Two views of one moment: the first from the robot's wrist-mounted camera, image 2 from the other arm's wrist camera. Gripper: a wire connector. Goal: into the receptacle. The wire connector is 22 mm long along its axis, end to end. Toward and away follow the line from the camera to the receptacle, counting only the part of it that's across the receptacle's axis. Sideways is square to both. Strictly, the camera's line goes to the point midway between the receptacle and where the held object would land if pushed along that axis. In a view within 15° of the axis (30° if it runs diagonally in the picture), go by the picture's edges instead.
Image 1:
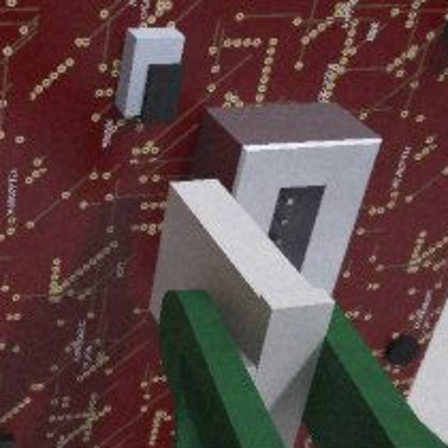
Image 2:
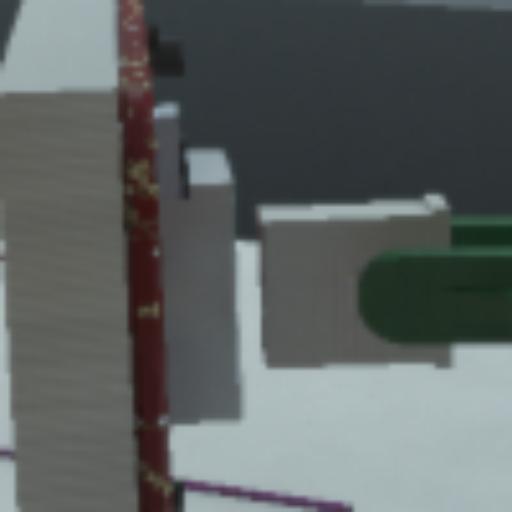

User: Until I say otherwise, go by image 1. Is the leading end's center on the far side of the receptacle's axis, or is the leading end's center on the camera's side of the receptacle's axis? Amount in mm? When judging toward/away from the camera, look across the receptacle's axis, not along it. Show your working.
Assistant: Image 1: leading end at x=180, y=244, receptacle at x=285, y=249
Image 2: leading end at x=261, y=288, receptacle at x=234, y=282
Let g be the gap along the axis, d the offset away from image 1's camera, and s the offset to the right in image 1
s ≈ -9.3 mm
In image 1 it looks -7.2 mm out along the axis: 0.75 g + 0.66 d + 0.04 s = -7.2
In image 2 it looks 3.1 mm out along the axis: 1.0 g - 0.04 d - 0.03 s = 3.1
Solving: g = 2.3 mm, d = -13.0 mm
So: 13.0 mm to the camera's side

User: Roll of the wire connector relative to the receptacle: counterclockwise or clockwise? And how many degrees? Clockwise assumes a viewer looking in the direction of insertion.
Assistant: 2 degrees counterclockwise
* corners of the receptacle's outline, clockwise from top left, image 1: x=280, y=187, x=326, y=184, x=290, y=305, x=247, y=309
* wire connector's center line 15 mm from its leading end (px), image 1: x=245, y=335
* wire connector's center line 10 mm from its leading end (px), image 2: x=346, y=285
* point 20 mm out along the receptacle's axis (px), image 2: x=392, y=275
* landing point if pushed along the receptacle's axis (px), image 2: x=241, y=289
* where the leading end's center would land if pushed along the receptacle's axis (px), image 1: x=172, y=232
